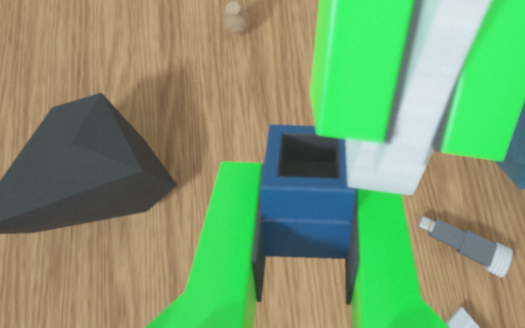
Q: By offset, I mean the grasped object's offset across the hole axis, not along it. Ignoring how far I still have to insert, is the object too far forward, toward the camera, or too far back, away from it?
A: It's too far forward.
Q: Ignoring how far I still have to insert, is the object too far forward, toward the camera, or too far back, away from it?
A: It's too far forward.
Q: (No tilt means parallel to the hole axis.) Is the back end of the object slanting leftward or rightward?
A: It slants rightward.
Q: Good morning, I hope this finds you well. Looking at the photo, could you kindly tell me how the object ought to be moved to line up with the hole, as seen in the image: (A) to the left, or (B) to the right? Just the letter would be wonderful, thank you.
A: A
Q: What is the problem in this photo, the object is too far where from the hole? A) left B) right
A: B
